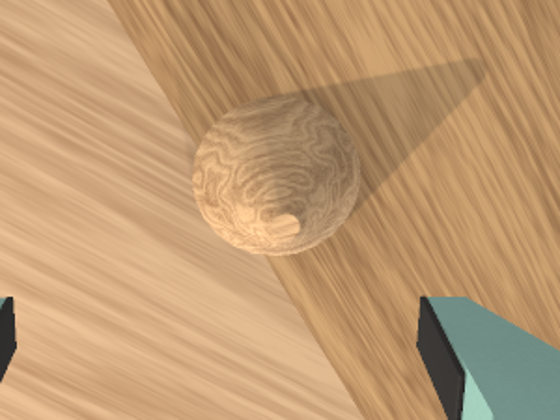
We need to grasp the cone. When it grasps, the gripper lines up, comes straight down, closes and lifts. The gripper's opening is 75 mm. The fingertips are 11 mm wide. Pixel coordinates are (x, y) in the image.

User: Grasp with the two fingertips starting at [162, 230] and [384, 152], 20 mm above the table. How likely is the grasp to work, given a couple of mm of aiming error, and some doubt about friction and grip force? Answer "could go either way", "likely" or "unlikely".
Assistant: could go either way
